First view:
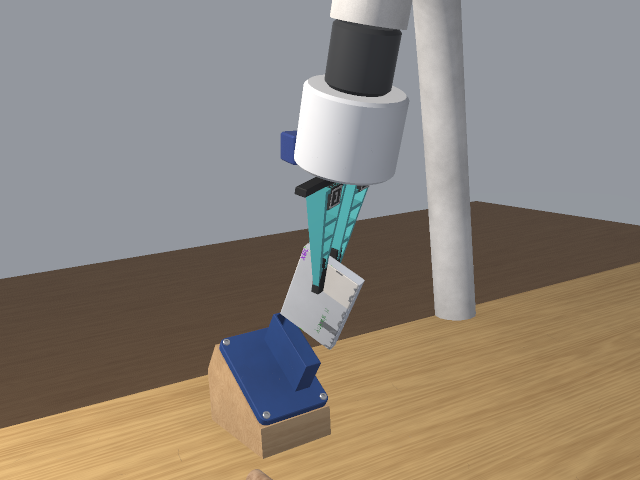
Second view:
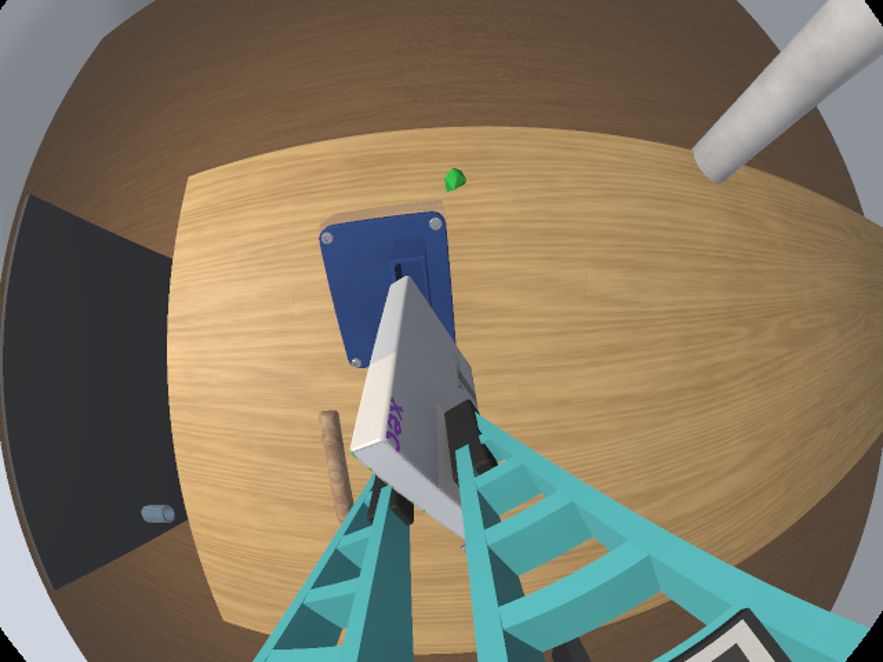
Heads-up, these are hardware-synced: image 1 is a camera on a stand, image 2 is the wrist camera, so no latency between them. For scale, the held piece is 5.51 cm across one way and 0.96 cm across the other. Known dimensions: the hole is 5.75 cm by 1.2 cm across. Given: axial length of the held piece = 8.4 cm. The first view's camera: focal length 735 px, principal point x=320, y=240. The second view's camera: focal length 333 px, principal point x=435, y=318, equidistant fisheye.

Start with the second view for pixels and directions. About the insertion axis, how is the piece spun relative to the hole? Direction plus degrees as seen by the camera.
CCW 25°
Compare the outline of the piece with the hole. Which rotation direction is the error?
Counterclockwise
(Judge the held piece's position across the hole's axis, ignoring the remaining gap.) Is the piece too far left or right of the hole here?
right
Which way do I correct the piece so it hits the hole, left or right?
left
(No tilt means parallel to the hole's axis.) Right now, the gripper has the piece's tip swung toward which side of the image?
Right
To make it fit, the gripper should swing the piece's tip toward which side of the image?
Left
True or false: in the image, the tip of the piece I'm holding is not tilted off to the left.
True
